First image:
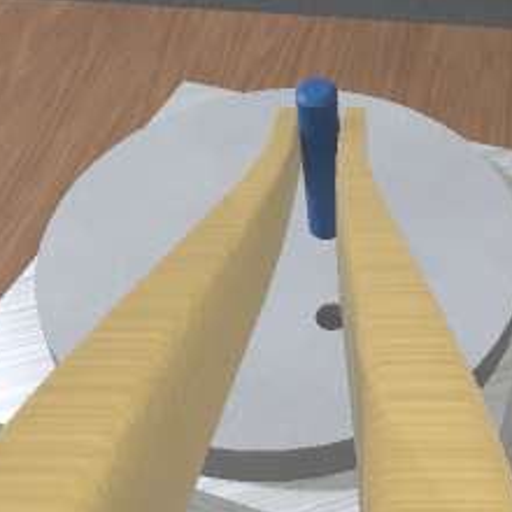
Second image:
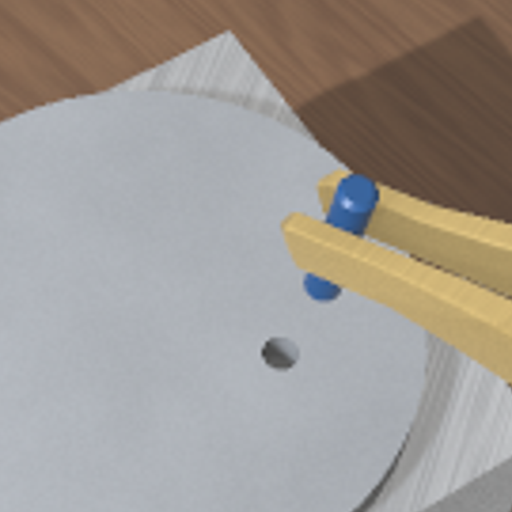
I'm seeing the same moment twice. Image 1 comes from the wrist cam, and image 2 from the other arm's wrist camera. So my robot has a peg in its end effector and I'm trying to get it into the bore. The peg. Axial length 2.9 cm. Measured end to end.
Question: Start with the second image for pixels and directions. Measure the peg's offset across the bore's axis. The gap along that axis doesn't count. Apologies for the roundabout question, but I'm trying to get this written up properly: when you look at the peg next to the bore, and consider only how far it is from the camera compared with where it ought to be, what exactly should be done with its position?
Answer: Move it farther from the camera

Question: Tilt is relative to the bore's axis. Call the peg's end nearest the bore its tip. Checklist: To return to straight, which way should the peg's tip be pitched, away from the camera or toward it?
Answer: The tip should be pitched 3.8° toward the camera.

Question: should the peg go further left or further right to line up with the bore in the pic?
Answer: further left

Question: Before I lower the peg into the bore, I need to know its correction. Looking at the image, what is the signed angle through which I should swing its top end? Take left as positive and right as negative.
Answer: 4.7°

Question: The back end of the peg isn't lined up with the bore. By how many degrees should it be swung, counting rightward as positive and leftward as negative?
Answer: -4.7°
